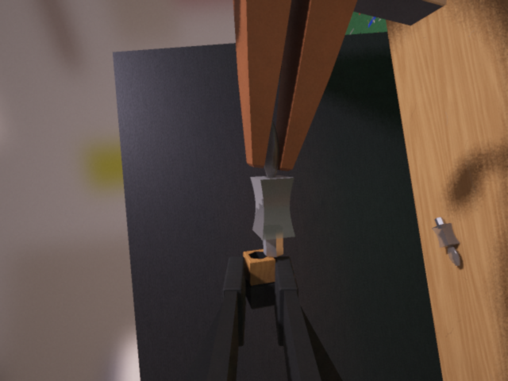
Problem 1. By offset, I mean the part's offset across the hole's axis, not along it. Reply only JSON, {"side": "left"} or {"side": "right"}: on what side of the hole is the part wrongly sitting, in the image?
{"side": "right"}
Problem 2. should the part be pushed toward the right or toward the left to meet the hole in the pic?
toward the left
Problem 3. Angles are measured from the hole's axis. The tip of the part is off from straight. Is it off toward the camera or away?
toward
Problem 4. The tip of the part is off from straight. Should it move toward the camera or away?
away
